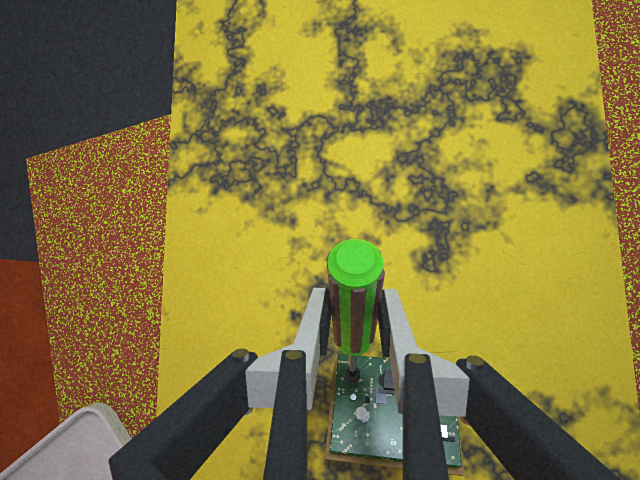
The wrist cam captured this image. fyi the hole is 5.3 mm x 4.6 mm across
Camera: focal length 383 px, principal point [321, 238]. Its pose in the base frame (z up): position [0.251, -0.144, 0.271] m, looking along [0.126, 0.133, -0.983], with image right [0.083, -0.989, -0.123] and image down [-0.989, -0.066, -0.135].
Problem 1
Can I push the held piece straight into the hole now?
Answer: No. Twist the held piece 3° clockwise, as seen from its back end. Then slide it straight in.
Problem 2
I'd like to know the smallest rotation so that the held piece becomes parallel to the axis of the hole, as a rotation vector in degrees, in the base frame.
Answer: [-1, 1, 1]
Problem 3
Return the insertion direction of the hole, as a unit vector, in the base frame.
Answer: [-0.46, -0.01, -0.89]
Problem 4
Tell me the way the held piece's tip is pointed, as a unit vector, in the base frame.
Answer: [-0.45, 0.01, -0.89]
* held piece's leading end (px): [352, 368]
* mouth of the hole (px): [352, 372]
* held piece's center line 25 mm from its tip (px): [352, 355]
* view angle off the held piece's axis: 16°
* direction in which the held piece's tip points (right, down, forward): [0.06, 0.56, 0.83]
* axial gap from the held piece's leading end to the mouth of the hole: 9.6 mm
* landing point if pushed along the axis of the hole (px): [352, 372]
